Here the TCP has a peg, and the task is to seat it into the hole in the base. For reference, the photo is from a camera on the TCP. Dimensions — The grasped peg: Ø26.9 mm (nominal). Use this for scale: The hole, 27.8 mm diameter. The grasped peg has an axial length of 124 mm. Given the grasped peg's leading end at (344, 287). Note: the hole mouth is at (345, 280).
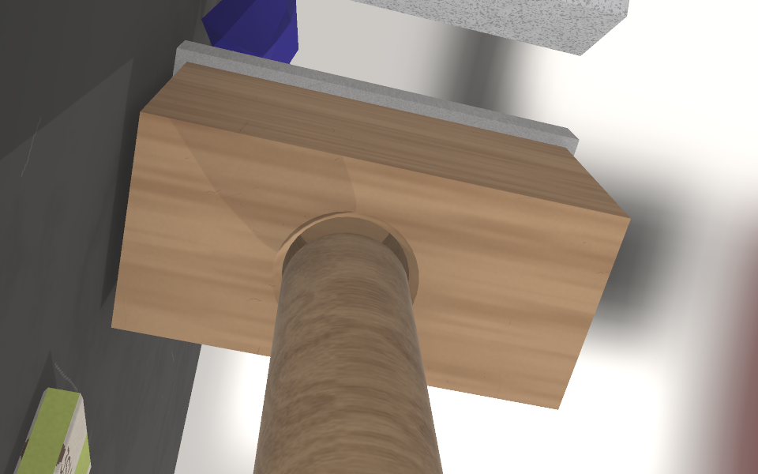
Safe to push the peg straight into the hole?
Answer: Yes. It's lined up and straight, so push it straight in.
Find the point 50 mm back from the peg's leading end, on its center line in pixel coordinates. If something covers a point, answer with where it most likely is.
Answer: (347, 427)
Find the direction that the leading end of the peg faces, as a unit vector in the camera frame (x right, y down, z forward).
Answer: [-0.04, -0.38, 0.92]
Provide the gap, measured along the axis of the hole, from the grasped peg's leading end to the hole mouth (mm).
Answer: 3.5 mm
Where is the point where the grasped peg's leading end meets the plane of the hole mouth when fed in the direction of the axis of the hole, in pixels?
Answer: (344, 280)
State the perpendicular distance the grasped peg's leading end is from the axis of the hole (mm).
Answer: 0.2 mm
